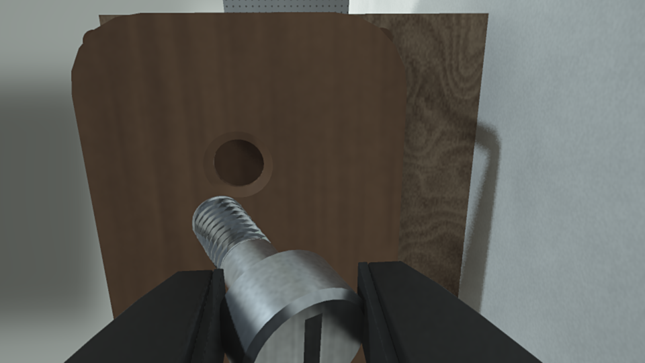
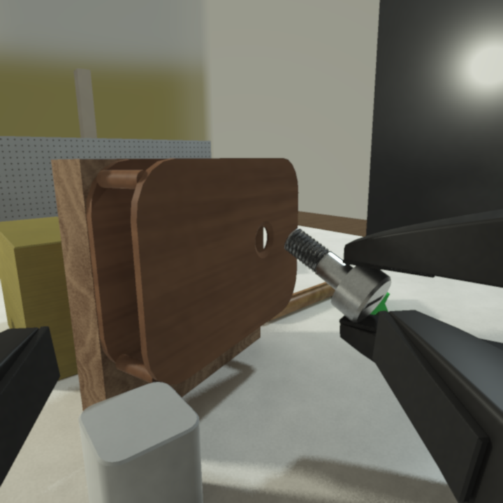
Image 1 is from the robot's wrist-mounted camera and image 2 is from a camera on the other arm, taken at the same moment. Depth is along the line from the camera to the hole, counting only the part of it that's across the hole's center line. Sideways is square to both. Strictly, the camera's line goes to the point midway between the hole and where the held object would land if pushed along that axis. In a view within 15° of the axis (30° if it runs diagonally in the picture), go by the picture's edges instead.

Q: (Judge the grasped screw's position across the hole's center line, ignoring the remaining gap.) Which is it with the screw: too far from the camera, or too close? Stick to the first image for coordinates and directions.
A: Too far from the camera, 6.3 mm.
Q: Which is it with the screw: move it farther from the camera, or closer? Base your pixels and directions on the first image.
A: Move it closer to the camera, 6.3 mm.
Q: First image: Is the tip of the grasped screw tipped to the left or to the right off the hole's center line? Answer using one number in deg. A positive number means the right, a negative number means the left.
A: -28
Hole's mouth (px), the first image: (238, 165)
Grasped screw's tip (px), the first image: (216, 217)
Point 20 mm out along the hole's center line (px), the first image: (226, 198)
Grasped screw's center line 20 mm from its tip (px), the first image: (259, 278)
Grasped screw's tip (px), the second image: (292, 238)
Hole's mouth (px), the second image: (264, 239)
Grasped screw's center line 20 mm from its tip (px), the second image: (334, 271)
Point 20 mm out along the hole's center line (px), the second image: (310, 245)
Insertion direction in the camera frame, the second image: [-0.84, -0.11, 0.53]
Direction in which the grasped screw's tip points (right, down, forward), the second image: [-0.66, -0.57, 0.50]
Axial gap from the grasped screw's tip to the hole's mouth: 15.3 mm
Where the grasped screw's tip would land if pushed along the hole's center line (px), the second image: (257, 235)
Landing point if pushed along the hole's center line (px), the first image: (226, 189)
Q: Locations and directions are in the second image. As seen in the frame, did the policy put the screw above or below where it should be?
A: Above
